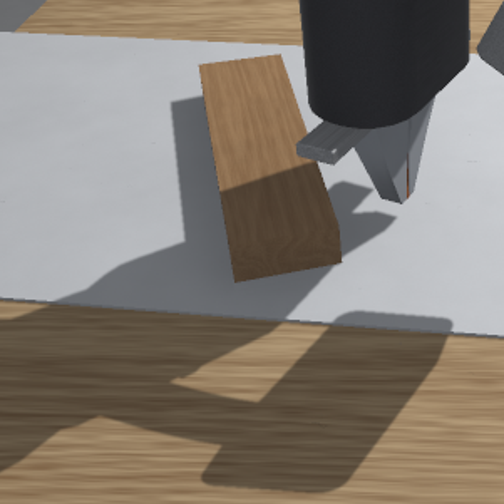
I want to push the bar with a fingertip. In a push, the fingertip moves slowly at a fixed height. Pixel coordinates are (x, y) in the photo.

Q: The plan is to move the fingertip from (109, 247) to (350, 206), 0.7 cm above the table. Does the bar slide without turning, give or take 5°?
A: No
